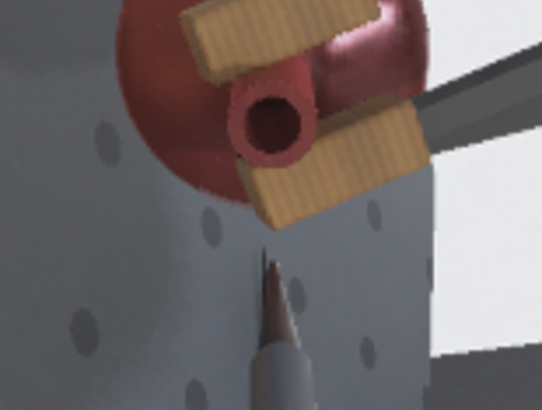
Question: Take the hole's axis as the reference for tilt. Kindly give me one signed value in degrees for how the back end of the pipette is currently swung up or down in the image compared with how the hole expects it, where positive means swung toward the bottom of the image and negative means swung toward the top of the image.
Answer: +2.9°
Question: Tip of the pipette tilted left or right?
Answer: Left
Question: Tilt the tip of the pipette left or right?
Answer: Right
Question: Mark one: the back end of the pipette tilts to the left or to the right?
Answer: right
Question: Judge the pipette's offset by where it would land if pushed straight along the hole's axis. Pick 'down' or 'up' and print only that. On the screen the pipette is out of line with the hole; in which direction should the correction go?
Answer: up
